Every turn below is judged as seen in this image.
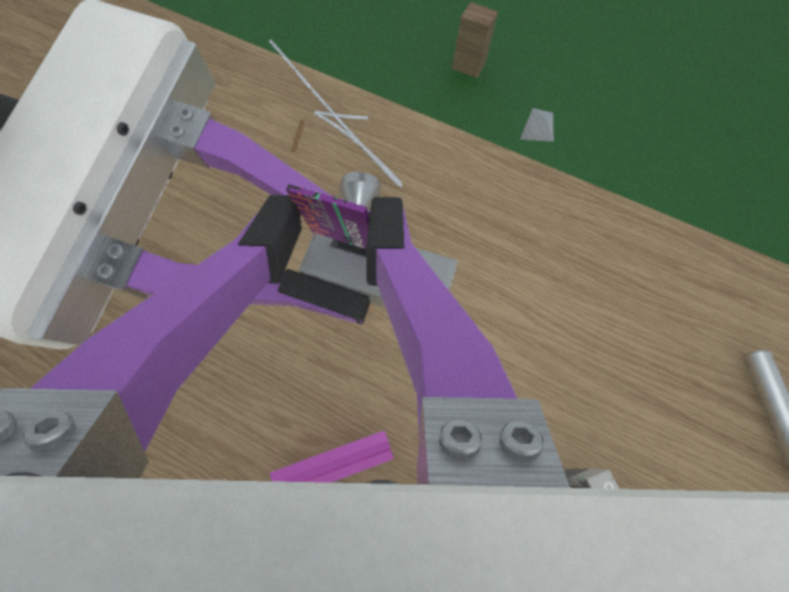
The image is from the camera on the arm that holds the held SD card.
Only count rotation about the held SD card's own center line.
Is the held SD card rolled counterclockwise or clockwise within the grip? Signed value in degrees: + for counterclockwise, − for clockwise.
-18
